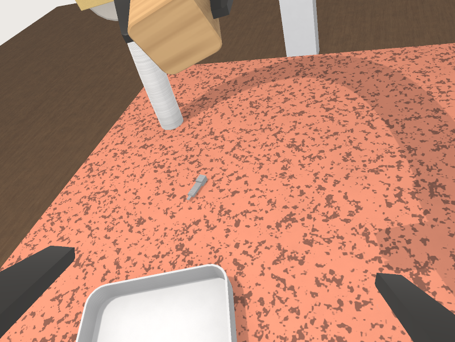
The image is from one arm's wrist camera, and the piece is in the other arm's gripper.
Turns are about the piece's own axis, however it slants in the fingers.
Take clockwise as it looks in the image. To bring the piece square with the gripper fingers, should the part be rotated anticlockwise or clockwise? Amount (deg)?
Clockwise, 16°

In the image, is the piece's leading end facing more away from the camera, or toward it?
Toward

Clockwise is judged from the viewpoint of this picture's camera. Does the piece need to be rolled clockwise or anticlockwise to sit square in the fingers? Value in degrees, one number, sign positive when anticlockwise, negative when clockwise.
-16
